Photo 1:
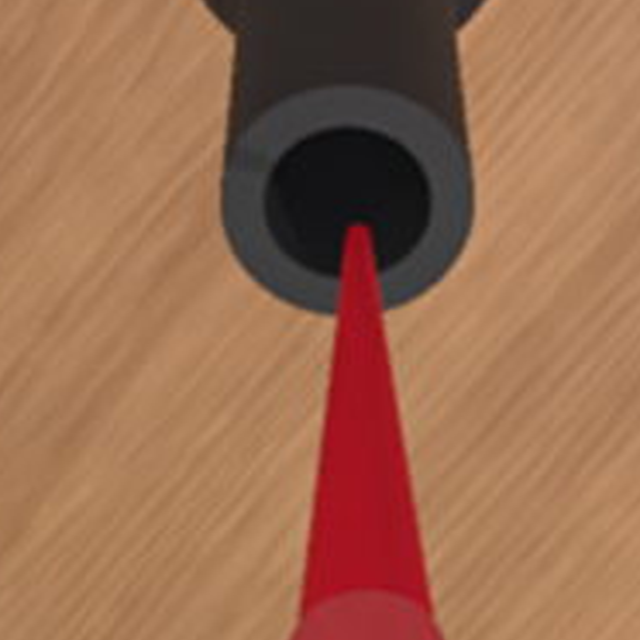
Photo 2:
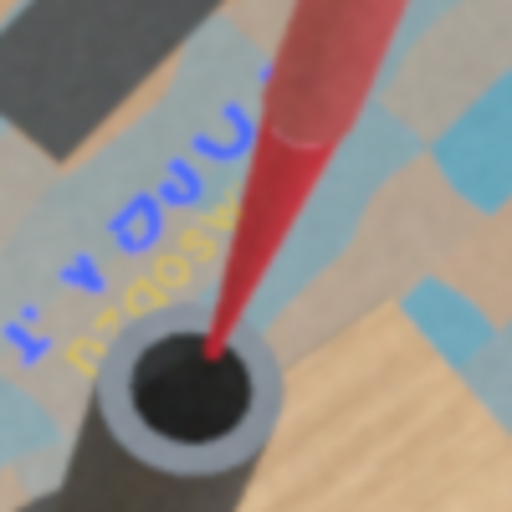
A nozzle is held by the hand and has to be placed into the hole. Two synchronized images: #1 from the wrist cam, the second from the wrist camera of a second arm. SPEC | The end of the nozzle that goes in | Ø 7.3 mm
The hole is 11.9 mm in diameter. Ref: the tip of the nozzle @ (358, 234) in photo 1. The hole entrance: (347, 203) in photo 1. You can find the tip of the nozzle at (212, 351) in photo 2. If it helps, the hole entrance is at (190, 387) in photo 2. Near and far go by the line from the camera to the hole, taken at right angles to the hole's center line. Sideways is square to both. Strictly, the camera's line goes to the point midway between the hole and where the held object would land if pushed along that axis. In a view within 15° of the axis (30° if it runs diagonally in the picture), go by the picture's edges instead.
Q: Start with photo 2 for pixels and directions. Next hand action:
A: It's lined up and straight, so push it straight in.
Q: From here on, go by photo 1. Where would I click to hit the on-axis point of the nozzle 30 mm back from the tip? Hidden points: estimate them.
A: (363, 490)
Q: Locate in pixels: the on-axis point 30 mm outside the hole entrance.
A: (350, 441)
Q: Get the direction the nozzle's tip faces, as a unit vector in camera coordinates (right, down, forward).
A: [-0.01, -0.29, 0.96]
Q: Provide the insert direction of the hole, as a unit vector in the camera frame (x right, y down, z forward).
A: [-0.01, -0.29, 0.96]
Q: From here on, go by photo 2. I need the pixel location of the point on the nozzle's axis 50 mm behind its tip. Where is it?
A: (325, 66)
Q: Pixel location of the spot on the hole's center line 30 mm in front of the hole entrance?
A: (250, 235)
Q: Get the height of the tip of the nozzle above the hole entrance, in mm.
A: 6.4 mm
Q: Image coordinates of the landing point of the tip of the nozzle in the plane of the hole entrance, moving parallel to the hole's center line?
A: (200, 381)
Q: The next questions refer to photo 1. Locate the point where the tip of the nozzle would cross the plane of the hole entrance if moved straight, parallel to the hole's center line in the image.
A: (357, 191)
